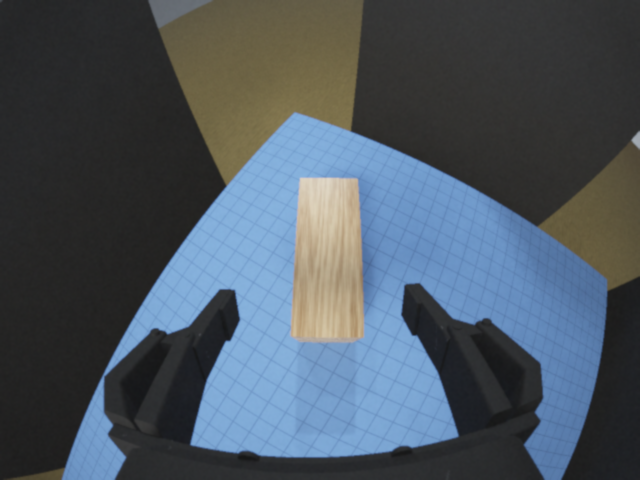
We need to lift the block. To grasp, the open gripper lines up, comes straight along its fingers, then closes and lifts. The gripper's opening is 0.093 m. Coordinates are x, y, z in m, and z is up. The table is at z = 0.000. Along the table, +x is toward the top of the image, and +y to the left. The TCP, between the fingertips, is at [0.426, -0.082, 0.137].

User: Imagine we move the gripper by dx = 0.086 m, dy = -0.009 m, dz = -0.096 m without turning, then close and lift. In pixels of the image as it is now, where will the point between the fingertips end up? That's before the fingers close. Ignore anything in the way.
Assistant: [329, 237]

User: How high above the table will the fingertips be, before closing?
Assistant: 0.041 m

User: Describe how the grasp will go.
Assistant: It's held firmly, and lifts cleanly.

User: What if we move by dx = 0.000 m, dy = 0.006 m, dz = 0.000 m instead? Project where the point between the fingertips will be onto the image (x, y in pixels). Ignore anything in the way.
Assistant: [308, 304]

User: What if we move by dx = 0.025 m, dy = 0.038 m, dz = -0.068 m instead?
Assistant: [274, 289]

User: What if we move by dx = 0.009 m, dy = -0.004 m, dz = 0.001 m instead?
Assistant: [328, 288]

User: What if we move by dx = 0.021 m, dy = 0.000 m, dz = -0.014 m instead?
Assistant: [320, 275]

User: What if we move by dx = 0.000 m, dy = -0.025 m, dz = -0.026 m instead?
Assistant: [360, 311]

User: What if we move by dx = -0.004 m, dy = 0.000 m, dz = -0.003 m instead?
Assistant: [320, 311]

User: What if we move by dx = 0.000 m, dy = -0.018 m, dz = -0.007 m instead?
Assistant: [351, 306]

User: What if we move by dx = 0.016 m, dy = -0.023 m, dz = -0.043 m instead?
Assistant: [353, 292]
